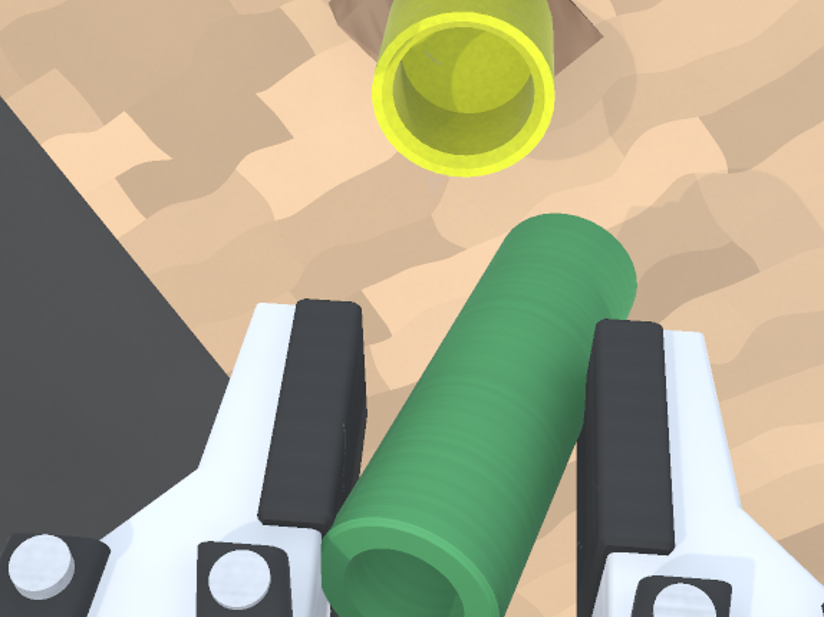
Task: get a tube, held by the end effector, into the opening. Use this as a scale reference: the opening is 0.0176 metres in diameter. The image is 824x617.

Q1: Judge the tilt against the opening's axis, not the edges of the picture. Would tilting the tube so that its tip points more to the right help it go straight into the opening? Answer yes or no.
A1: no
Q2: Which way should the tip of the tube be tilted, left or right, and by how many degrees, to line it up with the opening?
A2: Left, 17 degrees
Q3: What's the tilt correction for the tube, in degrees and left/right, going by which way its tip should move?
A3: 17° left
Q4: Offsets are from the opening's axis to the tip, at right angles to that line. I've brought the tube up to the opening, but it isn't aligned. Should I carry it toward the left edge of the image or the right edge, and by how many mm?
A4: The left edge, 12.6 mm
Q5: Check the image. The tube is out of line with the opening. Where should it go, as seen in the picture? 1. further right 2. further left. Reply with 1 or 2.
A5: 2
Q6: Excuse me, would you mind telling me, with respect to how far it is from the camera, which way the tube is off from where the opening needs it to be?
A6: Too far from the camera
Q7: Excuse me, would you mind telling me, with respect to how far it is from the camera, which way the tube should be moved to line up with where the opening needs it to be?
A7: Nearer the camera
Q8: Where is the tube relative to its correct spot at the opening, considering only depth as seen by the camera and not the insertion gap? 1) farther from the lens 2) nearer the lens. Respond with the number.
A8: 1
